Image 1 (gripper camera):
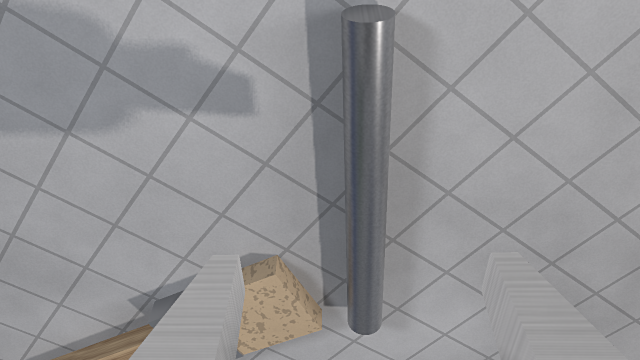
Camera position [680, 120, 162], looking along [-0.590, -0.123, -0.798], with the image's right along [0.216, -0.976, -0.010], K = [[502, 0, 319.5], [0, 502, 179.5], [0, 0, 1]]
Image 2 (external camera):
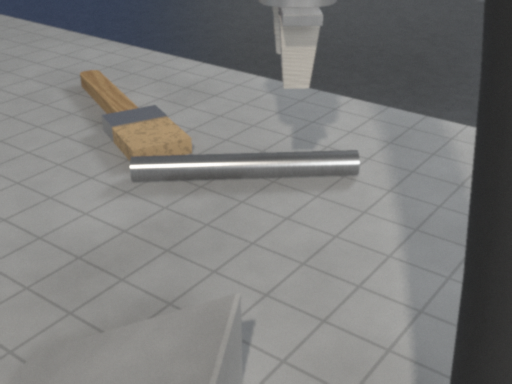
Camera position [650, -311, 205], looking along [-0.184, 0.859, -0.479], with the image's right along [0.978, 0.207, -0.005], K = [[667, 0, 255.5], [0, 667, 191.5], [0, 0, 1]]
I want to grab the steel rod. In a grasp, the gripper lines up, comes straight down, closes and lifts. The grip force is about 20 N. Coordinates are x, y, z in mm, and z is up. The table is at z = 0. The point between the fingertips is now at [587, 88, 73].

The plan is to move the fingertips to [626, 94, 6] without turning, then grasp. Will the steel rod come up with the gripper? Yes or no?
Yes

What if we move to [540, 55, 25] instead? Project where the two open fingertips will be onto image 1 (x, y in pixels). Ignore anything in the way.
[325, 274] and [484, 273]

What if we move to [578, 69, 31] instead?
[310, 208] and [495, 206]

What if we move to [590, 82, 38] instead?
[279, 187] and [481, 184]

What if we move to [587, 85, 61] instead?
[259, 242] and [485, 239]
